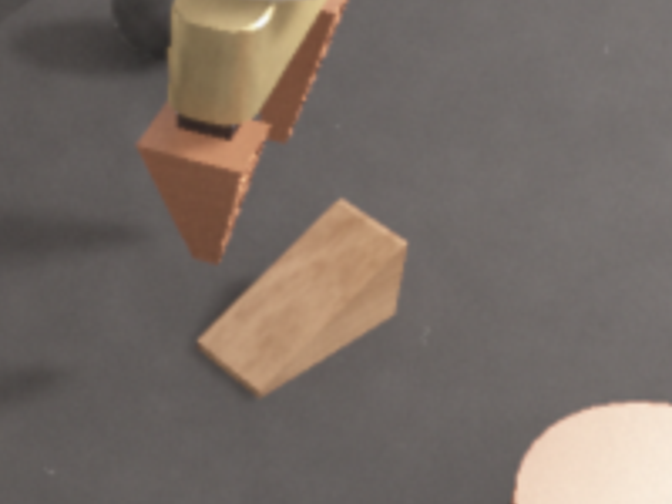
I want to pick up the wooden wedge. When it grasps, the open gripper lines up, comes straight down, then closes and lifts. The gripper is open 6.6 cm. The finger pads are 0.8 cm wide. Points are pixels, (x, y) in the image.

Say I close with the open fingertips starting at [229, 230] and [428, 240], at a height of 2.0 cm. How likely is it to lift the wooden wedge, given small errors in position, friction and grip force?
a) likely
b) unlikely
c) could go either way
b
